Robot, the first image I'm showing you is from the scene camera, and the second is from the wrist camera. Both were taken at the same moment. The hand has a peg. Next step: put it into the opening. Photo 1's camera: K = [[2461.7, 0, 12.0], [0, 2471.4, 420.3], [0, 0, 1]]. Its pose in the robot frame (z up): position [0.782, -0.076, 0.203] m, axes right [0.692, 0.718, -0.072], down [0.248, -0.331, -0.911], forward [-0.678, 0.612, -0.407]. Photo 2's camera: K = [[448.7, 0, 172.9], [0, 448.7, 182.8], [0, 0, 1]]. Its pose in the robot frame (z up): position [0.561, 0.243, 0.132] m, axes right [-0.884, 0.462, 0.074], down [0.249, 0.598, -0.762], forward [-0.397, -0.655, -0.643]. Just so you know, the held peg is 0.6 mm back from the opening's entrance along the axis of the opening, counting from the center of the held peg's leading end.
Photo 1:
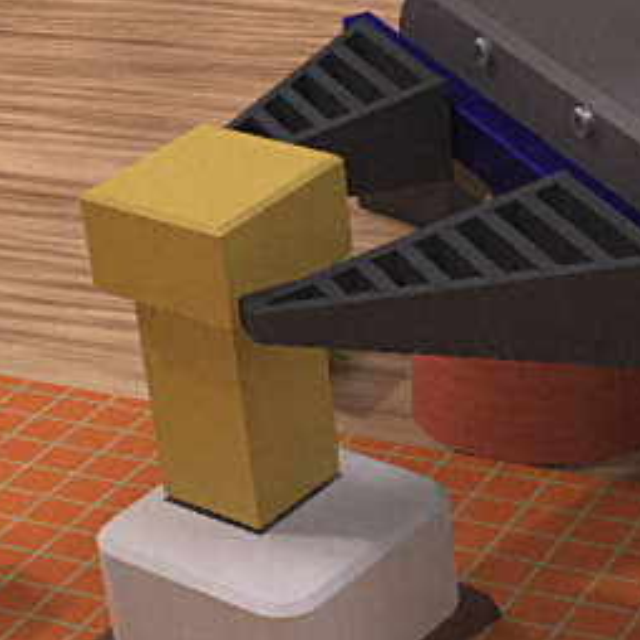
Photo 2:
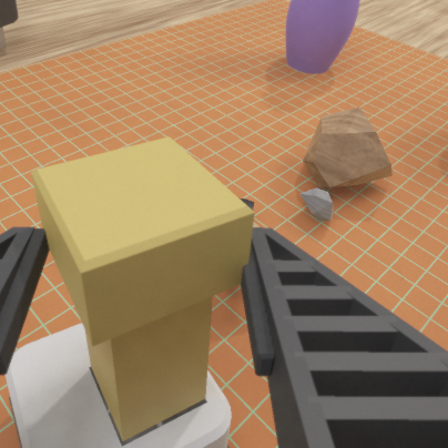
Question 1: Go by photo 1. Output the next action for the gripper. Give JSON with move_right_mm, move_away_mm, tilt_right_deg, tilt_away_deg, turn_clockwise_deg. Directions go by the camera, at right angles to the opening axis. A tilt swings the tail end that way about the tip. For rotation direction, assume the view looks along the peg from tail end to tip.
{"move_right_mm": 0.1, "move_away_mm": 0.0, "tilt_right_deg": 0, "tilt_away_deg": 1, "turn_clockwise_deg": 0}

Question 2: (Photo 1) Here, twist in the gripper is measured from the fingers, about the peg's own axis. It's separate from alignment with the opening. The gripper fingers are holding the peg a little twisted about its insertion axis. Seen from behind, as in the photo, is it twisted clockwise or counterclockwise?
Counterclockwise

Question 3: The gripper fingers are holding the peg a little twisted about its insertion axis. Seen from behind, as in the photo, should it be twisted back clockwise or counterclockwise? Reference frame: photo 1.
Clockwise
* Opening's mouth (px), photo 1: (253, 486)
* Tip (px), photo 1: (252, 483)
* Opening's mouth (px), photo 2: (146, 384)
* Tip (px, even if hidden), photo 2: (146, 382)
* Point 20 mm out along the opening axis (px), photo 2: (144, 329)
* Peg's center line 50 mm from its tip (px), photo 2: (137, 217)
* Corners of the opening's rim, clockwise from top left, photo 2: (88, 367), (165, 334), (207, 402), (121, 446)
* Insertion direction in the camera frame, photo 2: [-0.01, 0.84, 0.55]
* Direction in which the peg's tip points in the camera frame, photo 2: [0.00, 0.83, 0.55]
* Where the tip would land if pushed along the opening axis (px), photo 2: (146, 384)
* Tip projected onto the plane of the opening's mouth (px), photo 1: (252, 486)
